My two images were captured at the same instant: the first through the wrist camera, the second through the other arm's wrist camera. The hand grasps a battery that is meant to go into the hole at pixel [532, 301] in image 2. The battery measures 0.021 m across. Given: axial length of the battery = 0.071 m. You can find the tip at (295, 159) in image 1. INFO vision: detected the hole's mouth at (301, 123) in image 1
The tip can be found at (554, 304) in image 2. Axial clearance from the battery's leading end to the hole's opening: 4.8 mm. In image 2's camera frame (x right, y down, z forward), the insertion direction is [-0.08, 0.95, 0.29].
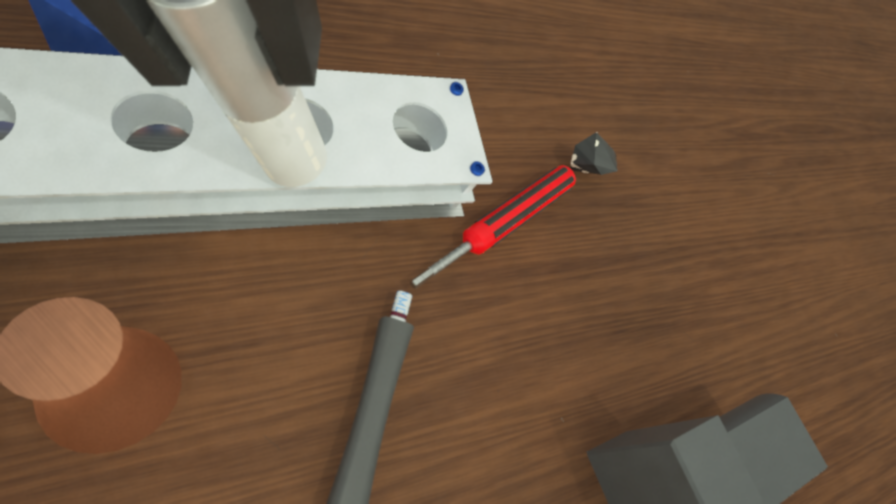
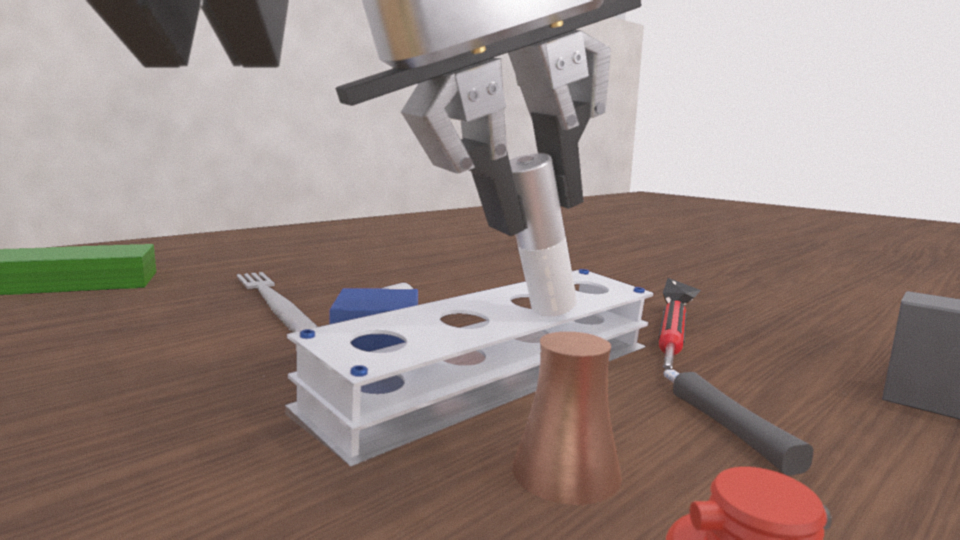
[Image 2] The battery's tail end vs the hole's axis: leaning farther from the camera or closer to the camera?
closer
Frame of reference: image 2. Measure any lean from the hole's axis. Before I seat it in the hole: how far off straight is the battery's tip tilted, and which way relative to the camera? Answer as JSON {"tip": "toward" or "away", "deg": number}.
{"tip": "away", "deg": 13.8}
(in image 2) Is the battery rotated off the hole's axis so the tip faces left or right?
right
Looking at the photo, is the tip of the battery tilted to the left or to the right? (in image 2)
To the right.
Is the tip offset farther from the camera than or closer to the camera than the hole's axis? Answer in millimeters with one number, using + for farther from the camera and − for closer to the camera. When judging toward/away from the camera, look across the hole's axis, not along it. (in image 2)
-14.0
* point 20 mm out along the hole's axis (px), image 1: (307, 87)
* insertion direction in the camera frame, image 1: [-0.36, 0.34, 0.87]
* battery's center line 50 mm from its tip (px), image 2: (534, 206)
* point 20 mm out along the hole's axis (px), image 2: (537, 262)
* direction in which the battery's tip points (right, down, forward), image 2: [0.23, 0.86, 0.45]
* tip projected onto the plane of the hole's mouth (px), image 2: (553, 314)
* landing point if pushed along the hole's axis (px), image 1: (294, 166)
